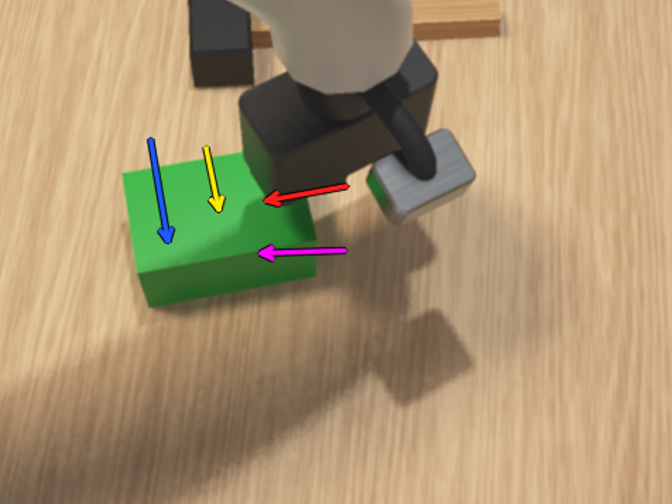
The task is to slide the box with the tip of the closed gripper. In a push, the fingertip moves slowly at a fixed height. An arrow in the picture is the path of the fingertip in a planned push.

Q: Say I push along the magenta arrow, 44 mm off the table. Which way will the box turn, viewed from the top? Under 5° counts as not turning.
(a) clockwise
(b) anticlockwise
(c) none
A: a
